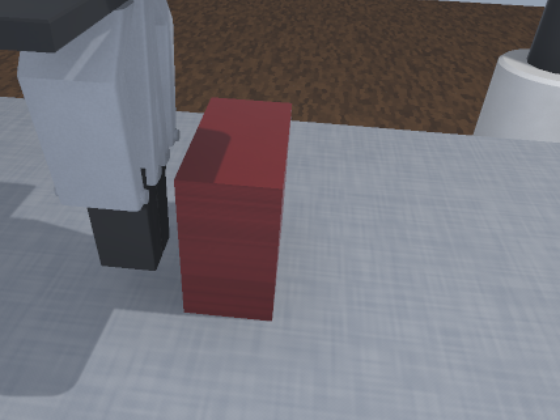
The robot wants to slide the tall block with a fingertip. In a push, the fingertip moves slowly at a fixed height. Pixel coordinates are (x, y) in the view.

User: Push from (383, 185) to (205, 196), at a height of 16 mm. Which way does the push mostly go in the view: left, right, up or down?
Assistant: left

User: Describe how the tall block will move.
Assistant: It slides, and turns counterclockwise by about 60° (seen from above).
